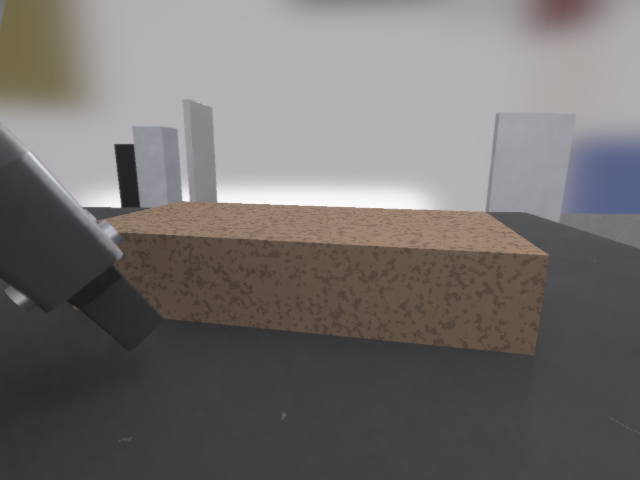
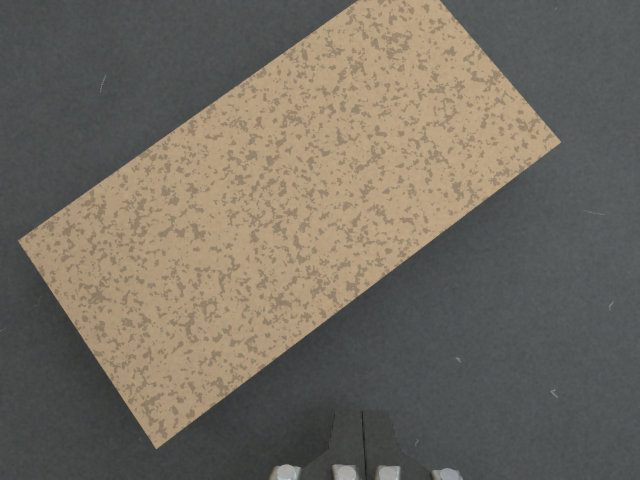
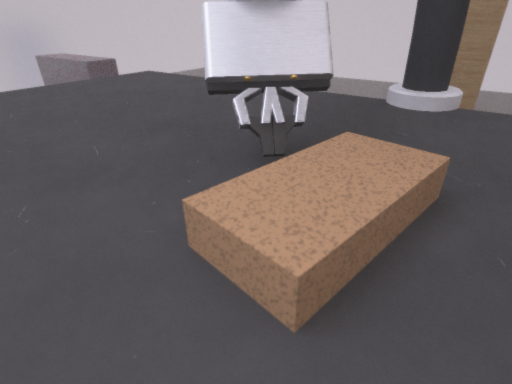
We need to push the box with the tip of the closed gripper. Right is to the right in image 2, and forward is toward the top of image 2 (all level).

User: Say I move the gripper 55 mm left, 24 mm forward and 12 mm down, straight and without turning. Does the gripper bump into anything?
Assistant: Yes.

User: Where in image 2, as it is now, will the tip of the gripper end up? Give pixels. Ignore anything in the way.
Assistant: (191, 338)

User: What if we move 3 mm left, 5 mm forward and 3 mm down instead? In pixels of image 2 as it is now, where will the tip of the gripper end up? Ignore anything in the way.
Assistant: (349, 401)
